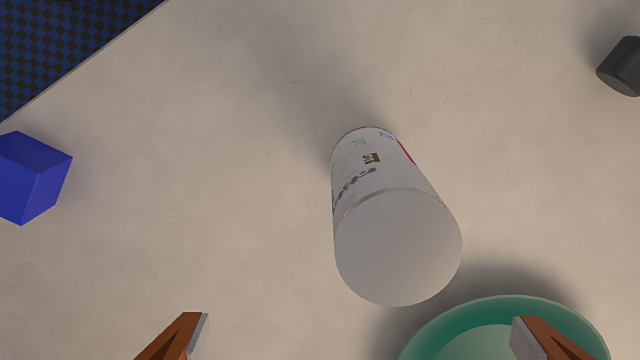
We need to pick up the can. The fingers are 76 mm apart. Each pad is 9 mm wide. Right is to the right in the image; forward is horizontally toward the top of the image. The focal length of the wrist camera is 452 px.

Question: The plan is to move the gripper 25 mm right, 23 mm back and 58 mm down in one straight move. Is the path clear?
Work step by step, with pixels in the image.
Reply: Path of the gripper's tip: (359, 328) to (411, 285)
Height above the table: 206 mm to 148 mm
Nothing is in the way.
Answer: Yes.

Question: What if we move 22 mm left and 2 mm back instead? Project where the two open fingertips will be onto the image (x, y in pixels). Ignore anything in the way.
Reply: (123, 333) and (421, 336)

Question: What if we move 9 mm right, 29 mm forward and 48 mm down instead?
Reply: (263, 164) and (490, 166)

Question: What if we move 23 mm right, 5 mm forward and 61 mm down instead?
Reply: (307, 218) and (509, 220)

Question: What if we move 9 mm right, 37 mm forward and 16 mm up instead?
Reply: (222, 217) and (614, 221)
